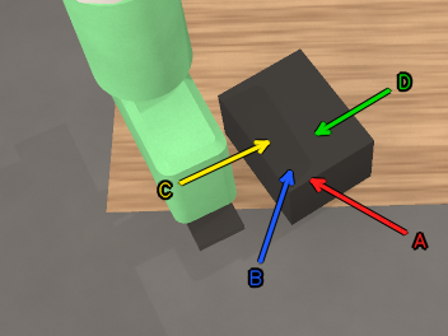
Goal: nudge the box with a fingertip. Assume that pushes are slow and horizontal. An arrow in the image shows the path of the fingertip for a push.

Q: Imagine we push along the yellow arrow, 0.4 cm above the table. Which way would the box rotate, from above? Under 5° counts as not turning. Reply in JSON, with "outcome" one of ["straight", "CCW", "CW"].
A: {"outcome": "CW"}
